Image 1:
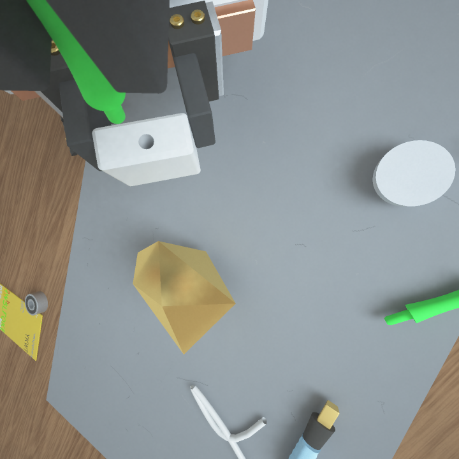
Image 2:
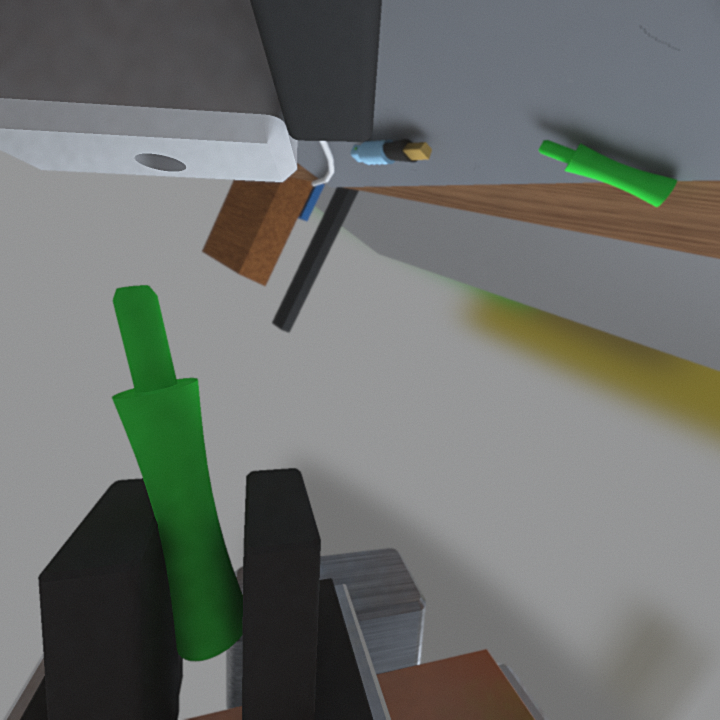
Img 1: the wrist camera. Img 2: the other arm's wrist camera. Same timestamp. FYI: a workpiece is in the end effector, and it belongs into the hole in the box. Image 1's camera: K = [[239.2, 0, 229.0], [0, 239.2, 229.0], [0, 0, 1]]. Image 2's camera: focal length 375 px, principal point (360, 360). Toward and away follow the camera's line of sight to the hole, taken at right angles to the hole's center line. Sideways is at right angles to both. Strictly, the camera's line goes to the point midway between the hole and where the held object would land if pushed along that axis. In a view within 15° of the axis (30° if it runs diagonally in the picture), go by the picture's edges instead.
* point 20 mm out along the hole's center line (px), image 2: (167, 323)
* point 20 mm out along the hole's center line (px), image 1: (123, 112)
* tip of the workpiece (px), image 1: (117, 117)
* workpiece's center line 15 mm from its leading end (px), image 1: (101, 86)
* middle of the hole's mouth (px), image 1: (146, 141)
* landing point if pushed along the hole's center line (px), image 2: (126, 156)
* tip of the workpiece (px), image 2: (133, 287)
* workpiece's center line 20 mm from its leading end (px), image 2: (168, 436)
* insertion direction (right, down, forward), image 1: [-0.02, 0.04, 1.00]
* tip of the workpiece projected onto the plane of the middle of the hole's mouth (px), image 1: (136, 139)
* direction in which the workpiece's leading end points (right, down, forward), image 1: [-0.19, 0.05, 0.98]
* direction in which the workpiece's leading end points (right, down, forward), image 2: [-0.14, -0.98, -0.16]
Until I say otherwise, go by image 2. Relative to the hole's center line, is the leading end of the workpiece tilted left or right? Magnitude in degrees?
10° left
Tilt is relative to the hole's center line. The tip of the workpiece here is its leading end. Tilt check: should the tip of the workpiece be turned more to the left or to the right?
right
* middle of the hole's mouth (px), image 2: (161, 163)
